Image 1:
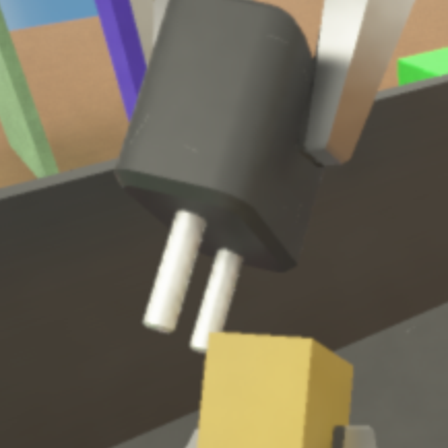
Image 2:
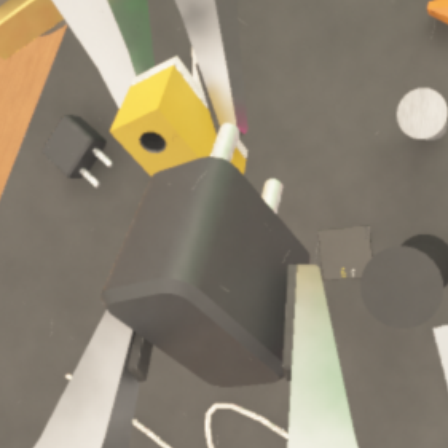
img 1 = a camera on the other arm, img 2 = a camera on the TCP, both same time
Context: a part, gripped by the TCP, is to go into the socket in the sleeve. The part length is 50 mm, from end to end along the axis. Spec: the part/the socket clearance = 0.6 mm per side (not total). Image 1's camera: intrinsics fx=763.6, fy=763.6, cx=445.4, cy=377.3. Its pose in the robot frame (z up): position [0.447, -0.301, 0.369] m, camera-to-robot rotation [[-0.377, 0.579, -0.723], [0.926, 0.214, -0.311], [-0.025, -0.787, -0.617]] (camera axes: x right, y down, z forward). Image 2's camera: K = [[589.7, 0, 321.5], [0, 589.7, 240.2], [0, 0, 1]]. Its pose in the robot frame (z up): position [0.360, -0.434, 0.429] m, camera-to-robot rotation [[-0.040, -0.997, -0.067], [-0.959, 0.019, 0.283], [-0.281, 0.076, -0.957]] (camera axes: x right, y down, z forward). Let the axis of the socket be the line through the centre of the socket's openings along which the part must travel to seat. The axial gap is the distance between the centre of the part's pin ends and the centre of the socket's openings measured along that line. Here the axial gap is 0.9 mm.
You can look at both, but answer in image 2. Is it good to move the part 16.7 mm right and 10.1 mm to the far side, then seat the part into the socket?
Not yet. That move goes the wrong way. Swing the part's tail end 5 degrees right and 9 degrees to the near side, pivoting on its tip. Shift the part 16.7 mm left and 10.1 mm to the far side. Then guide it straight in.
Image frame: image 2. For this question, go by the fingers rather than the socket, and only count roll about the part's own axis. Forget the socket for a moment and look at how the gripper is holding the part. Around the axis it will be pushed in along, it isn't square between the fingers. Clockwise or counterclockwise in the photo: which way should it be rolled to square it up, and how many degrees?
clockwise, 26 degrees
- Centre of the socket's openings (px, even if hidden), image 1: (291, 351)
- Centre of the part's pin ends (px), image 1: (181, 341)
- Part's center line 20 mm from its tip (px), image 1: (216, 224)
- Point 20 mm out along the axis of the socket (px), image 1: (302, 224)
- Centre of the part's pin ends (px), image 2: (253, 158)
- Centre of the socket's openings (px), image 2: (177, 171)
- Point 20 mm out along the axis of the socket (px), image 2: (161, 228)
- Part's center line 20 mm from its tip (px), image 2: (234, 223)
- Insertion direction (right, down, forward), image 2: [0.01, -0.72, 0.70]
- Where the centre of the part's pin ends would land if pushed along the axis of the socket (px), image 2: (253, 155)
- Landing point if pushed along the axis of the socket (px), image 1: (181, 346)
